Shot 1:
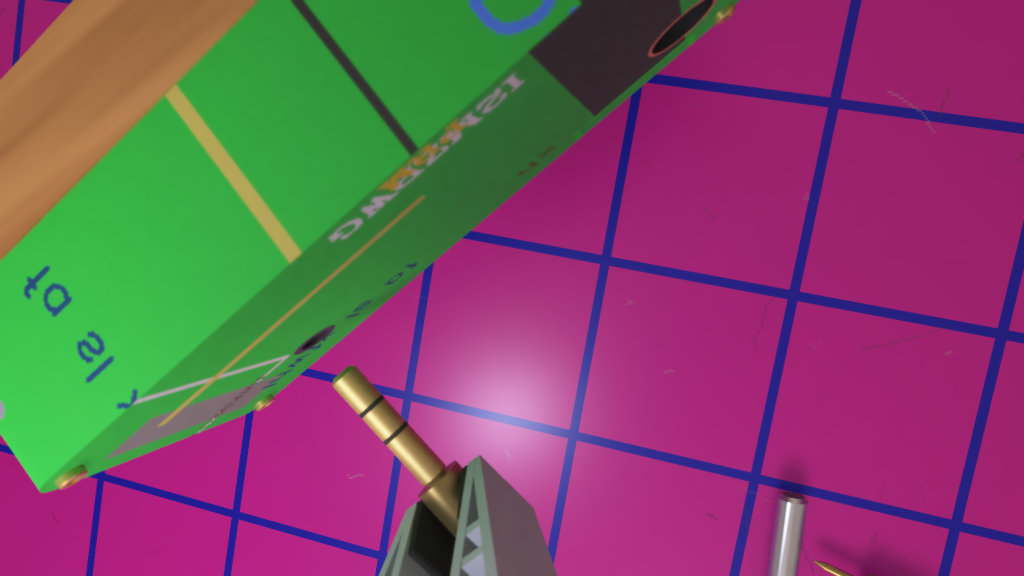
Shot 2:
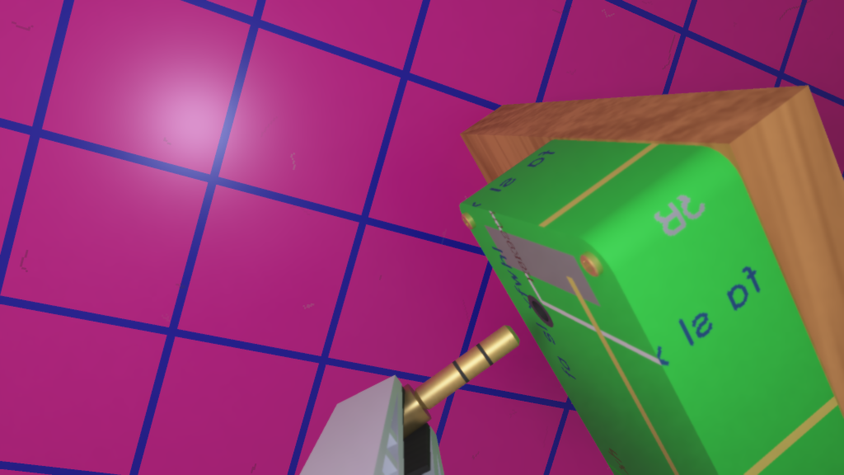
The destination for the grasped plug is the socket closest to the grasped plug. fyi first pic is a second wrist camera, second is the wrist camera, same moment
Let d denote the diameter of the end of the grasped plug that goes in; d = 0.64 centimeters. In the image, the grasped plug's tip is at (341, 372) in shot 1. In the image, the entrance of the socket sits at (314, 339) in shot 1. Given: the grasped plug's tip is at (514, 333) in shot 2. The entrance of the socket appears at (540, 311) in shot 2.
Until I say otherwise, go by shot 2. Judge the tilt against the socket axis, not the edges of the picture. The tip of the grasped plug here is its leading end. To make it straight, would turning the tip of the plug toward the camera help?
No
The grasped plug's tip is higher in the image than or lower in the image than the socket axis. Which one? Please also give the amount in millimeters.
0.5 mm lower
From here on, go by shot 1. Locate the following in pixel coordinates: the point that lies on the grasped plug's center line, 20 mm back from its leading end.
(405, 443)
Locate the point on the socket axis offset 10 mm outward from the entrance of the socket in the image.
(342, 377)
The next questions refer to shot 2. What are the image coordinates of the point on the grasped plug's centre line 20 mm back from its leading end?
(451, 378)
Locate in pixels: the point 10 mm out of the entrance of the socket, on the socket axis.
(510, 333)
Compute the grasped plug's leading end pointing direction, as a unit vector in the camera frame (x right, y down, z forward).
[0.82, -0.58, 0.04]
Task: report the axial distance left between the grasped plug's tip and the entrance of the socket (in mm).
9.0
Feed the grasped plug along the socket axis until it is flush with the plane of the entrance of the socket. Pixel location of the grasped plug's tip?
(541, 312)
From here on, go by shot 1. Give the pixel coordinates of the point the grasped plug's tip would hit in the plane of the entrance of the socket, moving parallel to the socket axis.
(316, 338)
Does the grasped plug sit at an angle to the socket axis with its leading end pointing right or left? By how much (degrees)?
6° left
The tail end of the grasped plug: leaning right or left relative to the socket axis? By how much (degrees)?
6° right
